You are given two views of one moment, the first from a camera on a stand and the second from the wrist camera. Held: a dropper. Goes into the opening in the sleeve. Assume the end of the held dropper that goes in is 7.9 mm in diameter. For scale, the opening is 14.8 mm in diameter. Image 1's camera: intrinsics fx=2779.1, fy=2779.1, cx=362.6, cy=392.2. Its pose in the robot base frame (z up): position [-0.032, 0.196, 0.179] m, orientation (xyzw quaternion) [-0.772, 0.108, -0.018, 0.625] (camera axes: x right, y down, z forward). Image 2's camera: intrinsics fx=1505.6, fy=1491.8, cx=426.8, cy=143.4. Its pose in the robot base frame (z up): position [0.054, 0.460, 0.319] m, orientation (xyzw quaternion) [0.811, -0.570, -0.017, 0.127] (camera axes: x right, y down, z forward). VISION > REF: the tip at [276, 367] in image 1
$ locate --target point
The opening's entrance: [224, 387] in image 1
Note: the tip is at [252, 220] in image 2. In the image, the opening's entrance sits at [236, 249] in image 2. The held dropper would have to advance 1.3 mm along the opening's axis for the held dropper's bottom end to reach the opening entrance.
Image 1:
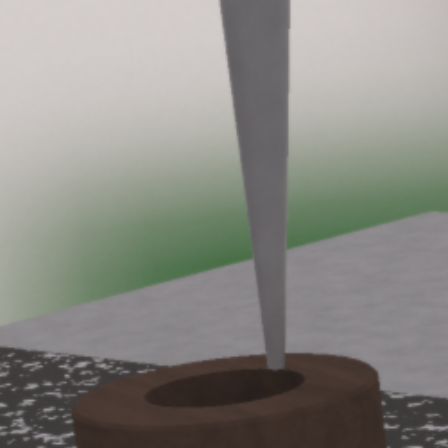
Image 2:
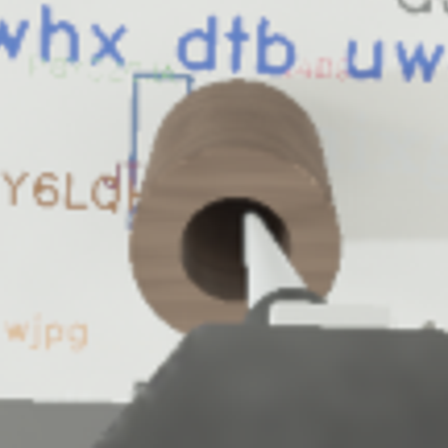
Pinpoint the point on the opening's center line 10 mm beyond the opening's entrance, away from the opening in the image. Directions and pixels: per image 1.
[211, 280]

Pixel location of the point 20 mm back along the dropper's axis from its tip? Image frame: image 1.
[263, 151]

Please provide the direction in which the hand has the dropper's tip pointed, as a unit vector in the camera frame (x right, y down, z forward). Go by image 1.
[0.05, 0.96, 0.27]

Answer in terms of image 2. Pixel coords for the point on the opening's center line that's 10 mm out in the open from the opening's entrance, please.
[235, 272]

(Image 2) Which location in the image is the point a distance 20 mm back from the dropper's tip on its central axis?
[266, 262]

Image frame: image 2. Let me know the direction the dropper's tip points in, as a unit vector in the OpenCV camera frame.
[-0.20, -0.20, 0.96]

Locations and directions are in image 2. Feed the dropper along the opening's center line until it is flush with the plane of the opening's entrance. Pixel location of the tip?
[252, 217]

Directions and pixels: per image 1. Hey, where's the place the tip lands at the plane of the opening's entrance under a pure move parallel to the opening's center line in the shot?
[278, 381]

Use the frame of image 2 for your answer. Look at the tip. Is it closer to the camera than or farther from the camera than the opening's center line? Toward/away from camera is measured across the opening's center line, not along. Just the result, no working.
closer

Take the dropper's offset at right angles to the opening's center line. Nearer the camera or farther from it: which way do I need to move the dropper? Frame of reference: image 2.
Farther from it.

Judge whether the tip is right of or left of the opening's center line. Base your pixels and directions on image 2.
right

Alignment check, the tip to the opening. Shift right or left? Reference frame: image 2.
left

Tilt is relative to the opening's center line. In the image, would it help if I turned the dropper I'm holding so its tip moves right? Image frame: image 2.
Yes

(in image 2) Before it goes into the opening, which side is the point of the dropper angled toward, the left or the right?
It's angled toward the left.

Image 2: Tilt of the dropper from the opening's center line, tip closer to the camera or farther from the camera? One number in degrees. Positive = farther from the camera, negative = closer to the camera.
1

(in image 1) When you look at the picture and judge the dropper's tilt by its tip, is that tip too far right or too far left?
The tip is too far left.

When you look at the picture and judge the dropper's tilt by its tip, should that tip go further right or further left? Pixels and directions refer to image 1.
The tip should go further right.
